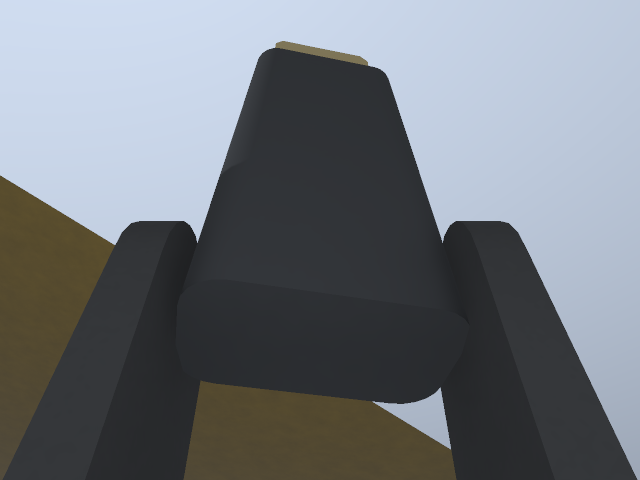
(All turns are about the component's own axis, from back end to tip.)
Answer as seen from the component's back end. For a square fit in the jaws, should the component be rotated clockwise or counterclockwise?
Counterclockwise
